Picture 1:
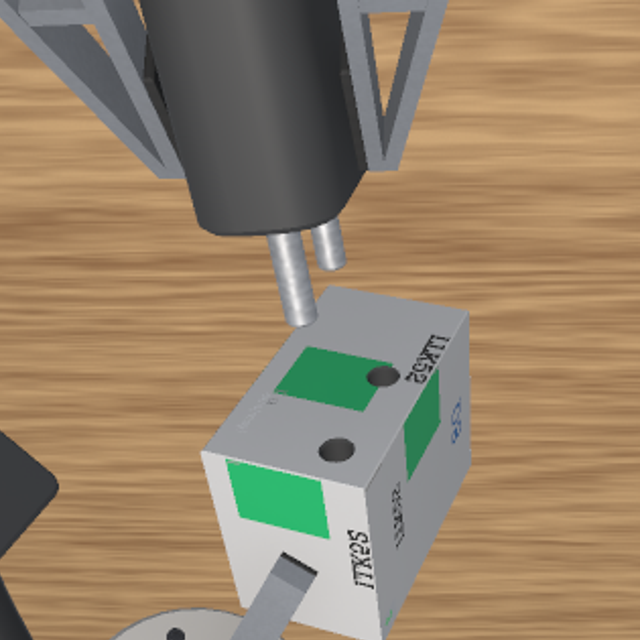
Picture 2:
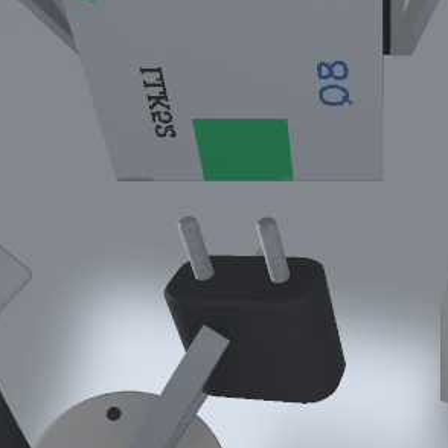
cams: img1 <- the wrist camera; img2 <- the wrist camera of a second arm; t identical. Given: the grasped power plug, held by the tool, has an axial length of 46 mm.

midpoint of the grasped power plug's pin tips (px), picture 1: [318, 293]
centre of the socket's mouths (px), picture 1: [360, 411]
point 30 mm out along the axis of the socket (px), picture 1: [342, 247]
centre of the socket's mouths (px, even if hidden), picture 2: [223, 120]
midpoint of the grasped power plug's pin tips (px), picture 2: [225, 220]
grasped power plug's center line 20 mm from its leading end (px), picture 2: [247, 293]
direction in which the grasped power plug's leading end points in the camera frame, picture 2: [-0.14, -0.81, -0.57]
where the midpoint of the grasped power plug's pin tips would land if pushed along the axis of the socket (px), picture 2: [208, 129]
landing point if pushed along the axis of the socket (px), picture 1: [335, 417]
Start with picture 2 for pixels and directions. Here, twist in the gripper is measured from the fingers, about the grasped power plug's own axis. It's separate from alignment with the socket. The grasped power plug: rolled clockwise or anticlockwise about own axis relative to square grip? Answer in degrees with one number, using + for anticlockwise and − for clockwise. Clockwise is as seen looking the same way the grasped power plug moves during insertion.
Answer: -7
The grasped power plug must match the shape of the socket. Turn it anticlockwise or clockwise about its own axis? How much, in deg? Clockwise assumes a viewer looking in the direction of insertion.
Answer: 13° clockwise
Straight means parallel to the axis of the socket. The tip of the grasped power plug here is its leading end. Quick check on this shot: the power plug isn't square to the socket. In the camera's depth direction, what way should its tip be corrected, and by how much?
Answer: Toward the camera, 10°
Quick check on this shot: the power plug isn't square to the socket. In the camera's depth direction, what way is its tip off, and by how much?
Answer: Away from the camera, 10°
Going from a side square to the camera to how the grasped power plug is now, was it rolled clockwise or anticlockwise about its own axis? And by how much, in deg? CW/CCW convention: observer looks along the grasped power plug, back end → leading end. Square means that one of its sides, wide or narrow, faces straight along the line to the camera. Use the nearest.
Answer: 32° anticlockwise
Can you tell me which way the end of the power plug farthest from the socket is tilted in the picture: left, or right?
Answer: Right
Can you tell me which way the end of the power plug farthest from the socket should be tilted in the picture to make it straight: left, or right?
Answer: Left
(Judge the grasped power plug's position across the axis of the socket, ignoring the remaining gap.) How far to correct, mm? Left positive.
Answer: -3.3 mm
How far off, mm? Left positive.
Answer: 3.3 mm
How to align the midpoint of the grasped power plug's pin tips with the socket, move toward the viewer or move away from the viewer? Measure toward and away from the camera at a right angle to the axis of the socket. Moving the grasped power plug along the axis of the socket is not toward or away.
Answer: away
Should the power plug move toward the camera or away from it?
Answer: away
